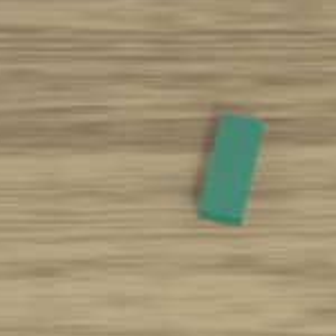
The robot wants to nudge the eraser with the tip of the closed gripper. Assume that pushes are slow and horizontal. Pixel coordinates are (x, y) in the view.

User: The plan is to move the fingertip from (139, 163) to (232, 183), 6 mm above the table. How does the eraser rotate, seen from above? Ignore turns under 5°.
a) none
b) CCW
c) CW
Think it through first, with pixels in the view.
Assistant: In the view, it goes mostly right.
The center of mass is at (231, 169).
The push's line passes below the center of mass.
Pushing right, below the center of mass, turns it counterclockwise.
Answer: b
